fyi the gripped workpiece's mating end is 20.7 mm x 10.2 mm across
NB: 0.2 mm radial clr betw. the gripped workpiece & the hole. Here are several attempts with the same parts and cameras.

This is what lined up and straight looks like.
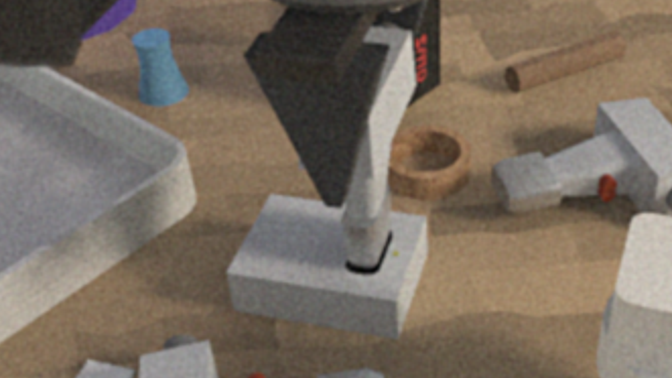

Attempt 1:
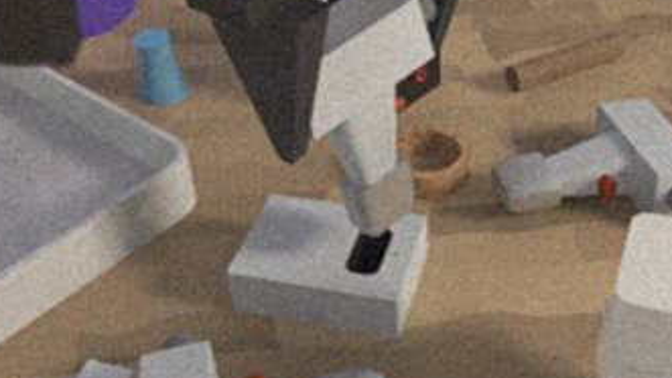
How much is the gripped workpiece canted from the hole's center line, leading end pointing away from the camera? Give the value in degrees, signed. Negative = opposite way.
-2
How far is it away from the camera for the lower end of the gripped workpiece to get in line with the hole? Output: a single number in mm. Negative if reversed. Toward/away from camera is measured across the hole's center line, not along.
0
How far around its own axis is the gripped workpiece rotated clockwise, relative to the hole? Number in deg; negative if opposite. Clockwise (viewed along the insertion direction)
29
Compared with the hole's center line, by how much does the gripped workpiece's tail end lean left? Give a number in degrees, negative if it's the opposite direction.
9
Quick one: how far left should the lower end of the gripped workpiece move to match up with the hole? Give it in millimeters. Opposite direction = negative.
5
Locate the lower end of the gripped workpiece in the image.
[385, 217]
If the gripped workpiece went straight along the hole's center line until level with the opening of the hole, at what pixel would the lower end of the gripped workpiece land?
[387, 249]

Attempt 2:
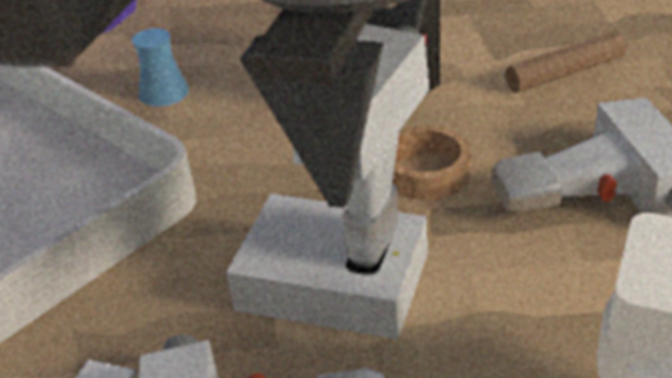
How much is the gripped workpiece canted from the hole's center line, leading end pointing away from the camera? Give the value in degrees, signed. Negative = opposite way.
0
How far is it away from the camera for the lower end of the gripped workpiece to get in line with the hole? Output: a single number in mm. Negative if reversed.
-1
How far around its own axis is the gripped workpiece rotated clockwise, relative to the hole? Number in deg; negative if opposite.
9
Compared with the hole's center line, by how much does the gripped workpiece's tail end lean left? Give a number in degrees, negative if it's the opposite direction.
0
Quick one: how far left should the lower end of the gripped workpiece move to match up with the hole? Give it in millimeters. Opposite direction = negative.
1
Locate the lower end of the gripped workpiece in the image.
[372, 246]
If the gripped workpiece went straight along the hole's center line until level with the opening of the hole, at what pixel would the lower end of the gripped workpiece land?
[372, 246]
